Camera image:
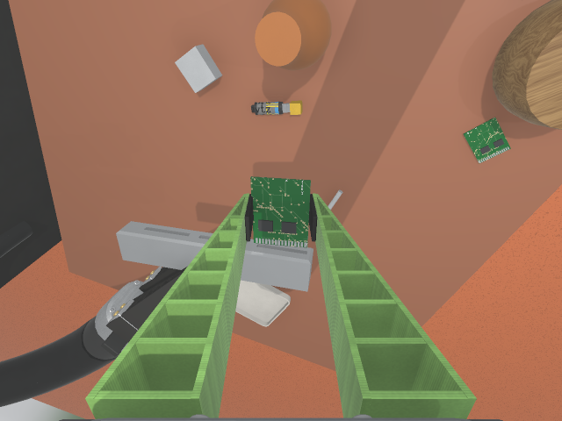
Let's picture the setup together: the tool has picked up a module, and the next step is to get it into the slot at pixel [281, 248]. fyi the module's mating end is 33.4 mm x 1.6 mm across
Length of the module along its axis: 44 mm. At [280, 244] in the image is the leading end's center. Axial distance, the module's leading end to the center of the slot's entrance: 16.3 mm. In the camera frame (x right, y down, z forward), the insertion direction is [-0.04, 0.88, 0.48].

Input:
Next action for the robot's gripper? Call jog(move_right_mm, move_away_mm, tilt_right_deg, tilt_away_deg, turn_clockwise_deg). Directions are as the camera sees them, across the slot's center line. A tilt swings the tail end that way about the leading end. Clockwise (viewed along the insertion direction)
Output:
jog(1.1, 18.5, 2, 0, 2)
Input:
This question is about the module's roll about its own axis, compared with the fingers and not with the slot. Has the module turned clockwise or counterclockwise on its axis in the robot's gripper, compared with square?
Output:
Clockwise
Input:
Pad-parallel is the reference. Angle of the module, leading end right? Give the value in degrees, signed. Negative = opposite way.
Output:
0.0
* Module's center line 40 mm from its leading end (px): [280, 185]
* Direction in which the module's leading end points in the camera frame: [0.00, 0.88, 0.47]
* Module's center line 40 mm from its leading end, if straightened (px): [283, 185]
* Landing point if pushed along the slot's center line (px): [279, 265]
